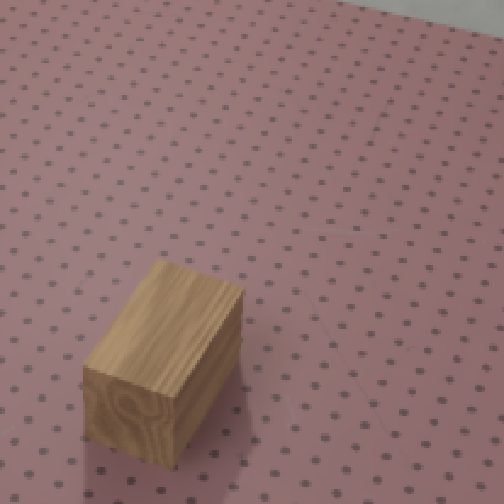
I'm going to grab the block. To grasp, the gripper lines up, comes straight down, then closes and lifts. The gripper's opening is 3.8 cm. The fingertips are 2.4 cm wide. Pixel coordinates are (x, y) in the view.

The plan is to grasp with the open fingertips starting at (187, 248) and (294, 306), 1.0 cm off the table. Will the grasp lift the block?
No.
